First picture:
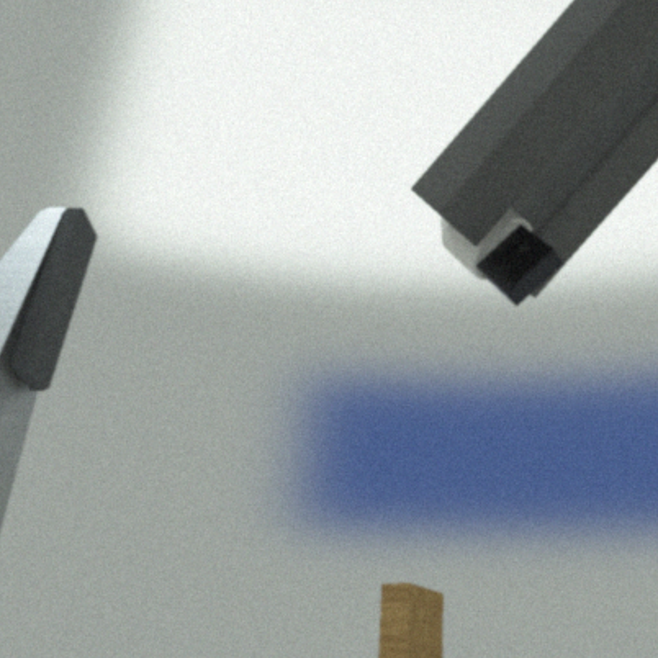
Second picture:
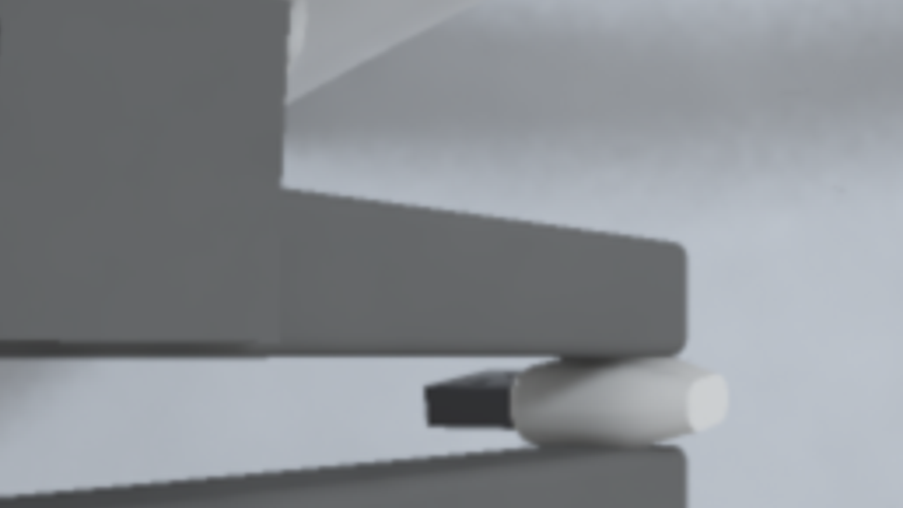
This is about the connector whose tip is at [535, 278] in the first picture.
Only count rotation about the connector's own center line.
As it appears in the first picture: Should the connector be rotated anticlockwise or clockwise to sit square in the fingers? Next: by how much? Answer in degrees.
anticlockwise, 8 degrees
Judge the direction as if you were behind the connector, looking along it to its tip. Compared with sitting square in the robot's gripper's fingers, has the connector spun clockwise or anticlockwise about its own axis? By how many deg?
anticlockwise, 8 degrees
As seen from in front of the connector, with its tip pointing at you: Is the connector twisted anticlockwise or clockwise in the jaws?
clockwise
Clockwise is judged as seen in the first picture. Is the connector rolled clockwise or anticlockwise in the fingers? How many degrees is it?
clockwise, 8 degrees
